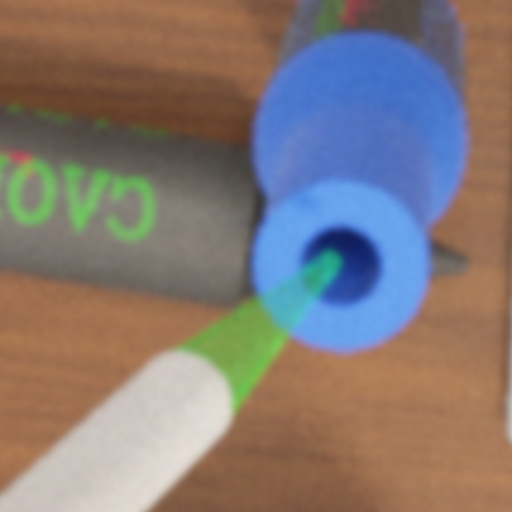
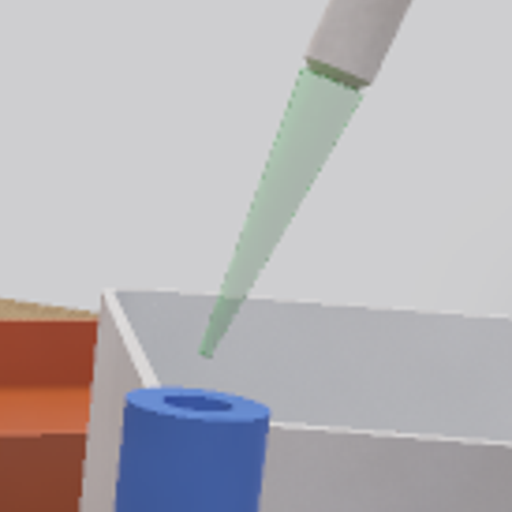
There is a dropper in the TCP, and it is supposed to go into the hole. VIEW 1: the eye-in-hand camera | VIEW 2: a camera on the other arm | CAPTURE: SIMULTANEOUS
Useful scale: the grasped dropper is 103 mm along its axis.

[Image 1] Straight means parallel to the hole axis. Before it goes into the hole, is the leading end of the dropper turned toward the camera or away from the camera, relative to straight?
toward

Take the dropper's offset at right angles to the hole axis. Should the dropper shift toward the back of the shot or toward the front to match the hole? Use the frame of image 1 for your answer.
Toward the back

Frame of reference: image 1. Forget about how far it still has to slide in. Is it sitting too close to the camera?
Yes

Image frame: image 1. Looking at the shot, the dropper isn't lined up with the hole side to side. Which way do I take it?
Right

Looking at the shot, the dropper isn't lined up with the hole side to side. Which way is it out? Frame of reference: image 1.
Left

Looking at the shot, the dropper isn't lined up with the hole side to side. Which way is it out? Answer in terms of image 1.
Left

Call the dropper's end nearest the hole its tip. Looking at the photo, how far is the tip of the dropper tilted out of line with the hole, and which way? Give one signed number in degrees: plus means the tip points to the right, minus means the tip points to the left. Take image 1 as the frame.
16.7°

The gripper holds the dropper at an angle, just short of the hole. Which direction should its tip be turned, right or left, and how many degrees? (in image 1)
Left, 16.7 degrees

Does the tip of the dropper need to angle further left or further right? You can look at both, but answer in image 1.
Further left
